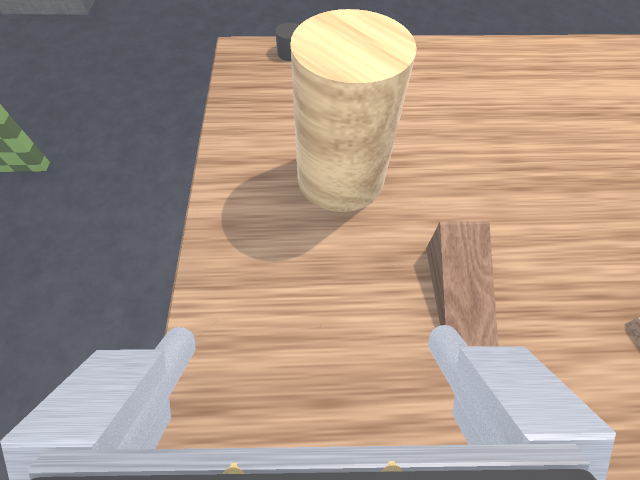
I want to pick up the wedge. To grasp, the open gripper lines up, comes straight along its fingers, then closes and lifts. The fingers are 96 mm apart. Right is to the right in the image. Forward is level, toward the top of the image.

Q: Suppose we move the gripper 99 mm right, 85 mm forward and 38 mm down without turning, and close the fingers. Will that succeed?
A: No.

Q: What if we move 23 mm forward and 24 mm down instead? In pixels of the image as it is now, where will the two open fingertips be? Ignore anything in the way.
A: [216, 310] and [408, 308]

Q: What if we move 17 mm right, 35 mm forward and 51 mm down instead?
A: [259, 307] and [426, 306]
